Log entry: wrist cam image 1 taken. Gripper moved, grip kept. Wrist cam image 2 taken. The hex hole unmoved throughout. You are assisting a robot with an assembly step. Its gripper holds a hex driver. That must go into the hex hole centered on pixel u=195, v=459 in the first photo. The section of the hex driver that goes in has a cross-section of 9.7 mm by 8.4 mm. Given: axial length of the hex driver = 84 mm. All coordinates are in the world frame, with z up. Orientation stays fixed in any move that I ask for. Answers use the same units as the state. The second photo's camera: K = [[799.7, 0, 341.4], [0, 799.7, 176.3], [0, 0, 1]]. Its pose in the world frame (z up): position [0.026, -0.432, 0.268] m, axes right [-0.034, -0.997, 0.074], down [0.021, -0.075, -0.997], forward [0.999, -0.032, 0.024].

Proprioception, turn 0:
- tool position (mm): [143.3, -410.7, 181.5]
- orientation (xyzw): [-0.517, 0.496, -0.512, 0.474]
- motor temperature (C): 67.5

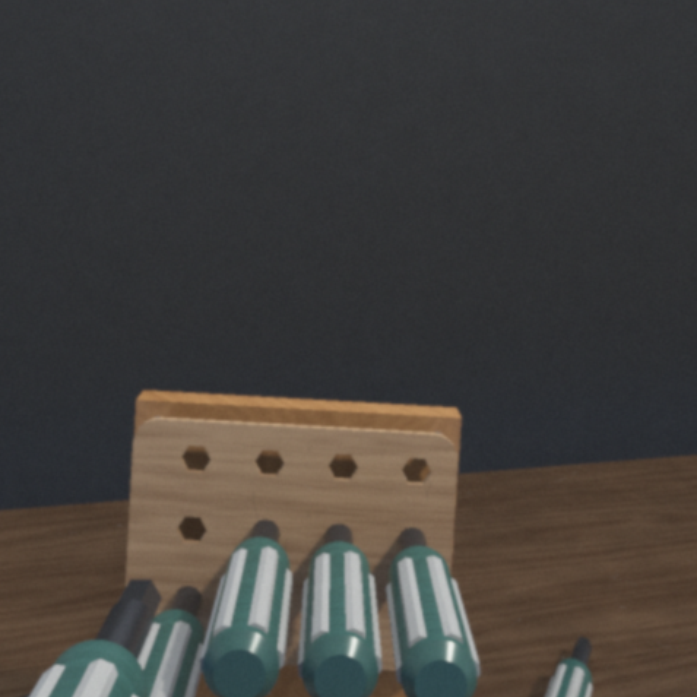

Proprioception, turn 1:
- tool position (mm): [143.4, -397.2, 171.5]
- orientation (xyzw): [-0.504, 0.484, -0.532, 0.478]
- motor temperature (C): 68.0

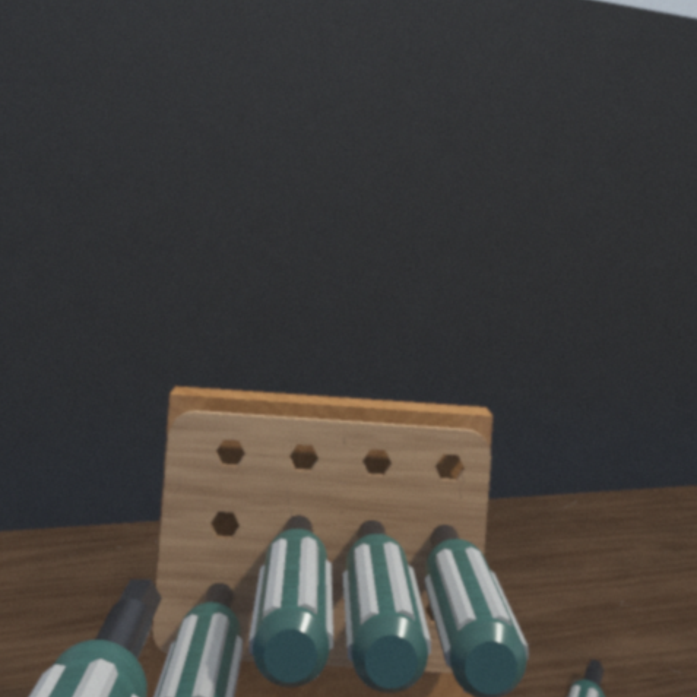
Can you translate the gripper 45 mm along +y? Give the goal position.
[143.4, -352.2, 171.5]
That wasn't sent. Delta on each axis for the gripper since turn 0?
[0.1, 13.5, -10.0]
